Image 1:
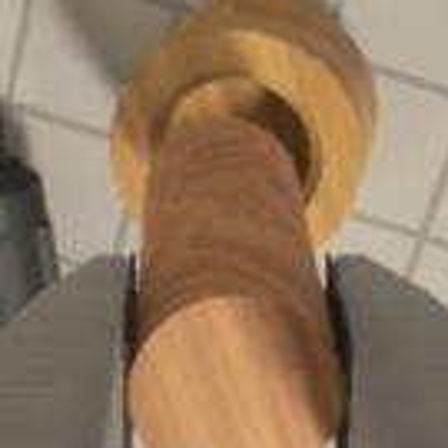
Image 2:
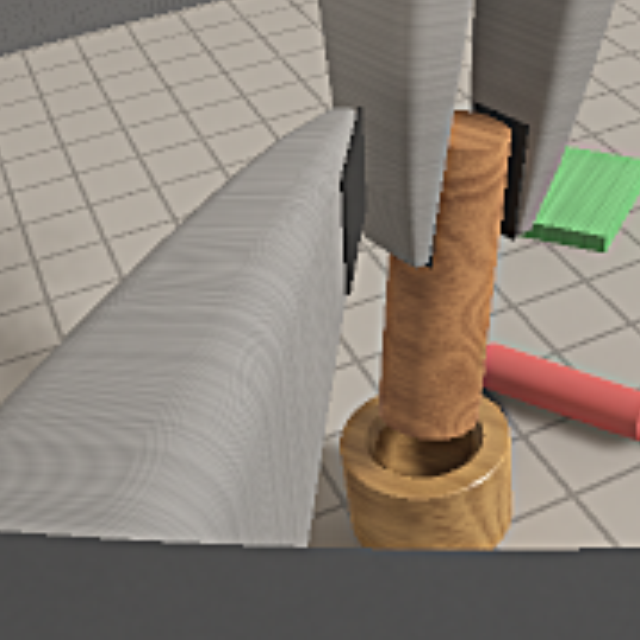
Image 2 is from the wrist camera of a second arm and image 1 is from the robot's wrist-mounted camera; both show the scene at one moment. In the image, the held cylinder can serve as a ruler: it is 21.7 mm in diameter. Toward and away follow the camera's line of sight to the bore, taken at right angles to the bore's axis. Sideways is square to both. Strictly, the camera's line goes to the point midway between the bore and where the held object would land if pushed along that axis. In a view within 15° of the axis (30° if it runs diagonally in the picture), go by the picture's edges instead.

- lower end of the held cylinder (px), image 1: [221, 193]
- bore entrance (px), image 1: [234, 156]
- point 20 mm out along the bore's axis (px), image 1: [208, 202]
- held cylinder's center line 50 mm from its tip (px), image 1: [232, 335]
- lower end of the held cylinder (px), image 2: [428, 411]
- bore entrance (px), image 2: [424, 436]
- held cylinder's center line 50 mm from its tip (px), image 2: [448, 200]
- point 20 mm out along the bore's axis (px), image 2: [418, 368]
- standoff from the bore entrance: 9.3 mm
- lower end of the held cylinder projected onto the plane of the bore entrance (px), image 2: [431, 442]
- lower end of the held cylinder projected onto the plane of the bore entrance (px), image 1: [233, 172]
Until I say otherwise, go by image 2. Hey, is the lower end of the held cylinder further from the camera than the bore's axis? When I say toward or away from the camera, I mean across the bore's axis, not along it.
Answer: no
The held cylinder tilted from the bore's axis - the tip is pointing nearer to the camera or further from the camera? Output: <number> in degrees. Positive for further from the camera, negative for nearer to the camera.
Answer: -8
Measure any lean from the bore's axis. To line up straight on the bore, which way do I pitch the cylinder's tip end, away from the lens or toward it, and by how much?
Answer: Away from the lens, 8°
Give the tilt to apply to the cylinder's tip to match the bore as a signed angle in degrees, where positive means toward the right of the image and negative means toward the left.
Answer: +9°
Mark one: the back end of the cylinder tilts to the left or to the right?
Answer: right
